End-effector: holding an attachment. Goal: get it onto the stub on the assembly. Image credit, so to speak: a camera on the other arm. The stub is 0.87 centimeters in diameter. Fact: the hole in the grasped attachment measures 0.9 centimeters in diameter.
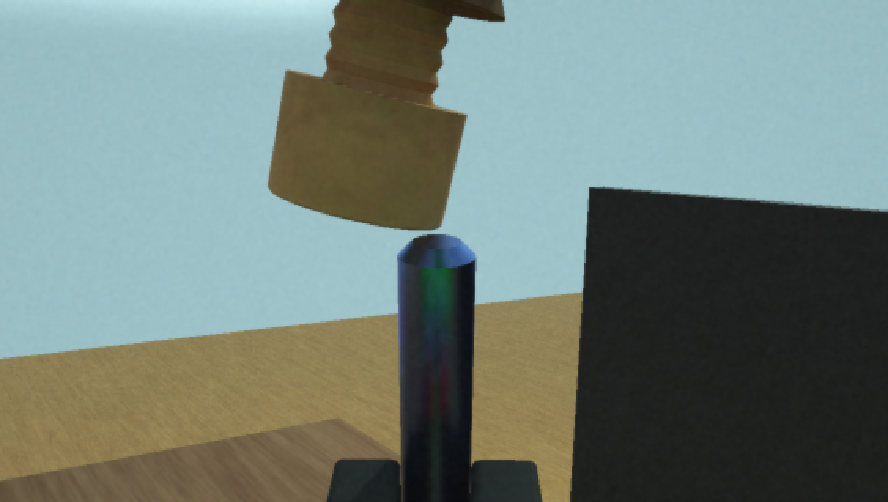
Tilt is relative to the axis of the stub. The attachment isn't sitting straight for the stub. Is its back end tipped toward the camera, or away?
Away

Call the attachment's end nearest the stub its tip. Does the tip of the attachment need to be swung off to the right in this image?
Yes.

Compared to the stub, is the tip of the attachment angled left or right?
Left.

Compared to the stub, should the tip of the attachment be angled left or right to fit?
Right.

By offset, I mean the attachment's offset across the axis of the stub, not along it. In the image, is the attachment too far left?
Yes

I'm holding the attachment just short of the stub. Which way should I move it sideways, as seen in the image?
Right.

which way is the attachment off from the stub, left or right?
left

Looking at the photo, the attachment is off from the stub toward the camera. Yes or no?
No

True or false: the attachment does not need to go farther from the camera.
True
